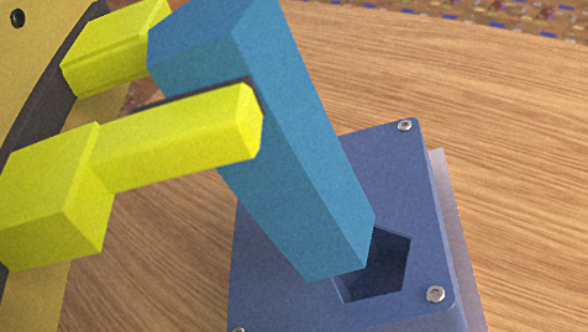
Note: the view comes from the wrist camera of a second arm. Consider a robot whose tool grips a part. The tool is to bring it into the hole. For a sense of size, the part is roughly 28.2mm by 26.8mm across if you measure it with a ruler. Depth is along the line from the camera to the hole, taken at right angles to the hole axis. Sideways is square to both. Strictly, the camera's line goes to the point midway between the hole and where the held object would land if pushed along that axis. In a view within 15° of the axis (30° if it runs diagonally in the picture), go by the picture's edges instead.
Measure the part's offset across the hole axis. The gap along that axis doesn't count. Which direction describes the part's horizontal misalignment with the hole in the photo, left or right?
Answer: Left
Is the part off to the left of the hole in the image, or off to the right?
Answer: It's off to the left.
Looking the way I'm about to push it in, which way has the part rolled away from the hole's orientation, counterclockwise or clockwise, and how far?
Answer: Counterclockwise, 2°.
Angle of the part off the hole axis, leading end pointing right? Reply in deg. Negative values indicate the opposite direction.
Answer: 0
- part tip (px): (332, 240)
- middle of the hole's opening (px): (367, 261)
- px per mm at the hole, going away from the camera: 2.6
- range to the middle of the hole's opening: 15.1 cm
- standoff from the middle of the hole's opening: 14.3 mm
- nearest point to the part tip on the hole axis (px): (352, 237)
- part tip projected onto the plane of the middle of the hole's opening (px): (349, 264)
